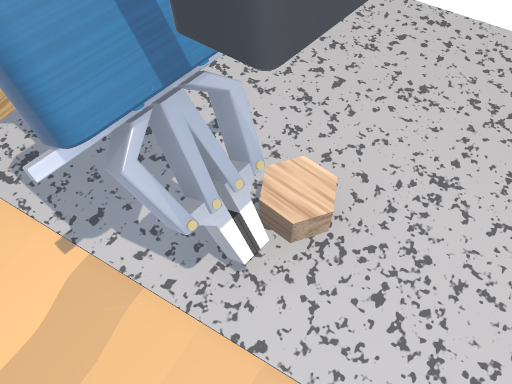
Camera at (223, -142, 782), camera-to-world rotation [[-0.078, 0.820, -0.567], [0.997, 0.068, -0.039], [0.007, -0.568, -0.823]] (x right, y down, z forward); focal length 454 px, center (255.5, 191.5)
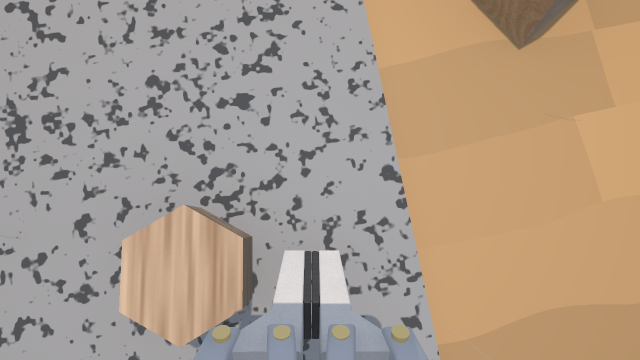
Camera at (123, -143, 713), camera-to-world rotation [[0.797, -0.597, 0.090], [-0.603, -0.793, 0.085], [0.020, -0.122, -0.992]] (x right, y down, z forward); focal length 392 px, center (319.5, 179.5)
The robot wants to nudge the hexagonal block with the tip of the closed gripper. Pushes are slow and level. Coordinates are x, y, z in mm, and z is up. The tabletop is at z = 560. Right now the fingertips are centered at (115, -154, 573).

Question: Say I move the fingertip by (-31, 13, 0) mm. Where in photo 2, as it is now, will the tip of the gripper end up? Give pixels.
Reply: (218, 293)

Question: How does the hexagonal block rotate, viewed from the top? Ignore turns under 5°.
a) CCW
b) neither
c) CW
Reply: c
